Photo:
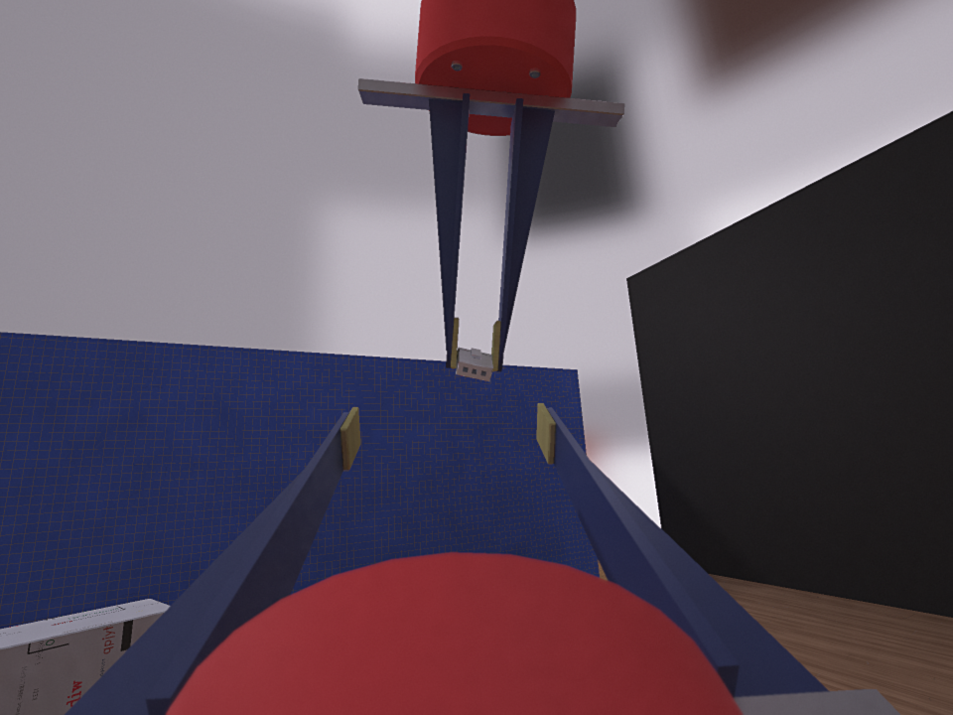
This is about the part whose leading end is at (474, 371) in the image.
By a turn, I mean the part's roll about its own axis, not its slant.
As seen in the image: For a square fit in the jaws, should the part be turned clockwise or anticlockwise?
Anticlockwise
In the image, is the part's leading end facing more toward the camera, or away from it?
Toward
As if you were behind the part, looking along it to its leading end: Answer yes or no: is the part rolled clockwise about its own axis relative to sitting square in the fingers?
No
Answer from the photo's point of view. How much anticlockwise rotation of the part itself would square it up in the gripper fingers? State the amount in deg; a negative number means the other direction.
+9
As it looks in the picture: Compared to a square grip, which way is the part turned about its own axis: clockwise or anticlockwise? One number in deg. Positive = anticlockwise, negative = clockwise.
-9
